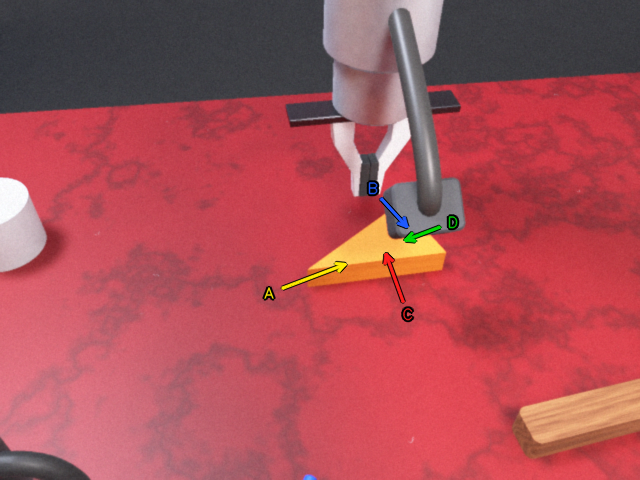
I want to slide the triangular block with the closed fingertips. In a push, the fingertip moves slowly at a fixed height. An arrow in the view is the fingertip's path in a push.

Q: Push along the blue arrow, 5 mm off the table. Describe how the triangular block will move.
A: It slides, and turns clockwise by about 15° (seen from above).

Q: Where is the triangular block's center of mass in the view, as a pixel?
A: (384, 249)
